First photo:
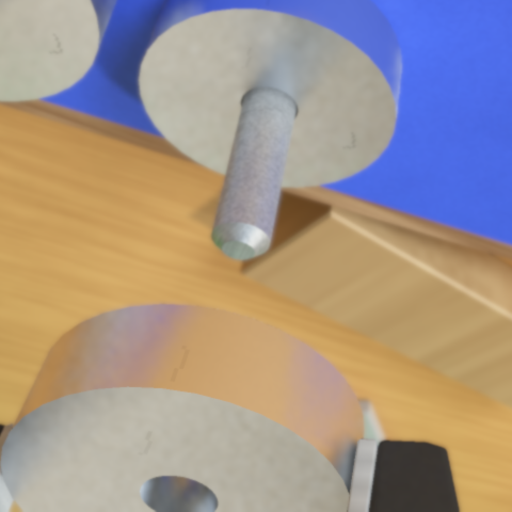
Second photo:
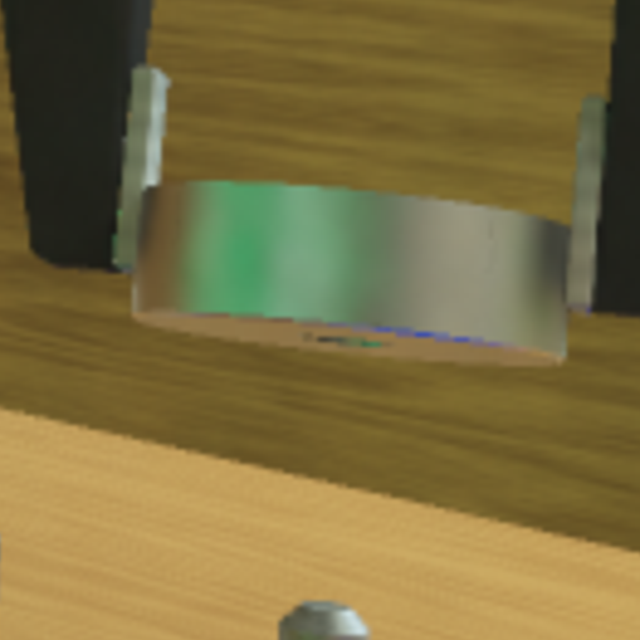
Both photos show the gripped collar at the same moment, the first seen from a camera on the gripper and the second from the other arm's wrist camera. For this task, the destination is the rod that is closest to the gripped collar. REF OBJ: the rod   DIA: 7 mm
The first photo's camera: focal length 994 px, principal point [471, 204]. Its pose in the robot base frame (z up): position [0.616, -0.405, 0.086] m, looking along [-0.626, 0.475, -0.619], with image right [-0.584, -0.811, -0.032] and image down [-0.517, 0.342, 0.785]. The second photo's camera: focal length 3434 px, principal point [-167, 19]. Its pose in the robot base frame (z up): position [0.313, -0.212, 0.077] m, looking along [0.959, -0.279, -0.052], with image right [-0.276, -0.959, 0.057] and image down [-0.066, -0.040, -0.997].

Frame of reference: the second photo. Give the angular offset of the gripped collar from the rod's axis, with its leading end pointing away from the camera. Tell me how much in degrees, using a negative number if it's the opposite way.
-11

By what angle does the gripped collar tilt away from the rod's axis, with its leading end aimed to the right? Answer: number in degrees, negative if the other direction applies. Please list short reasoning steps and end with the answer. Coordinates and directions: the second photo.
Leading end at [345, 341]
10 mm back along its center line: [356, 213]
If it were straight, that would be at [353, 213]
The difference has a component of 3.2 px to the right
At about 13.0 px/mm, that's 3.2 / 13.0 = 0.2 mm
Its tail end leans asin(0.2 / 10) = 1° that way, so its leading end points to the left
=> -1

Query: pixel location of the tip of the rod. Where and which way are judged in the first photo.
[238, 250]

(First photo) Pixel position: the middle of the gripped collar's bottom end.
[205, 413]

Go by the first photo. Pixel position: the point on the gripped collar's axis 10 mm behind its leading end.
[179, 496]

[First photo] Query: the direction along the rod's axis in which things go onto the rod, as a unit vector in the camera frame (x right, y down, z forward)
[0.03, -0.78, 0.62]

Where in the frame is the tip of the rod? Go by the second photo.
[325, 605]

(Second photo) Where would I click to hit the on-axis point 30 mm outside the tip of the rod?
[350, 224]

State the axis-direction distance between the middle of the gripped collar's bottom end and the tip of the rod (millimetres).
20.8

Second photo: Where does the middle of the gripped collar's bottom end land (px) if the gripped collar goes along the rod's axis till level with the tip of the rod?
[328, 606]

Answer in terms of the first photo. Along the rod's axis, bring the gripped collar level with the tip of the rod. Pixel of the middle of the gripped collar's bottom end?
[240, 250]
